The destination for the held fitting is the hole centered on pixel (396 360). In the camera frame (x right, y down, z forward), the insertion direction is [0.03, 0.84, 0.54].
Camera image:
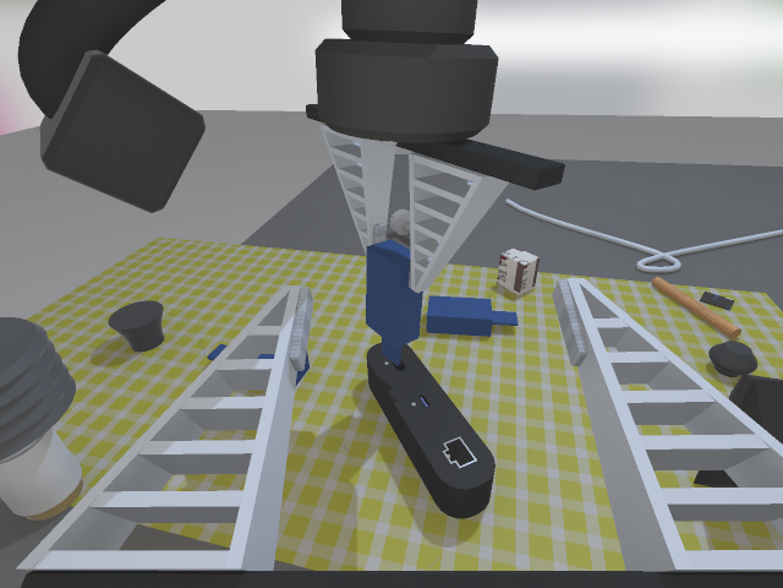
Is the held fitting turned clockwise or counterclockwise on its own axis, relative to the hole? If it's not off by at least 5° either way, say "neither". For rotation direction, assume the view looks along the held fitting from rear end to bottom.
counterclockwise
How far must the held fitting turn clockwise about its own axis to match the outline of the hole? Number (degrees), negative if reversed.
+14
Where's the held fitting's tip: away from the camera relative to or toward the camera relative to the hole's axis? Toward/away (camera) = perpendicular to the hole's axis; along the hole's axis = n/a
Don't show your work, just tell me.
toward
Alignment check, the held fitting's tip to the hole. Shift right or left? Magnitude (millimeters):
right, 3 mm
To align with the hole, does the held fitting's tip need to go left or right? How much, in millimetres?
right, 3 mm
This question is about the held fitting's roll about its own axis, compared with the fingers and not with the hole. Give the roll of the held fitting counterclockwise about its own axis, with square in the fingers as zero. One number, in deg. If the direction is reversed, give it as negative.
+1
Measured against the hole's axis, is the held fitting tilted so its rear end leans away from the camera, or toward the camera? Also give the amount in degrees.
away, 2°
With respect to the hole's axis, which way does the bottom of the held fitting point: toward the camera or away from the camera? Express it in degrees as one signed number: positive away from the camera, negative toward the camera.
-2
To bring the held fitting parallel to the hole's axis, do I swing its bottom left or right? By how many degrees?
right, 4°
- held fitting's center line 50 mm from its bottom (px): (394, 272)
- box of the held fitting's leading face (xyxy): [380, 350, 400, 366]
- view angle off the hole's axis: 48°
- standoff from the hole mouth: 12 mm
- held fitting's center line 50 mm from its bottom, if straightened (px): (387, 273)
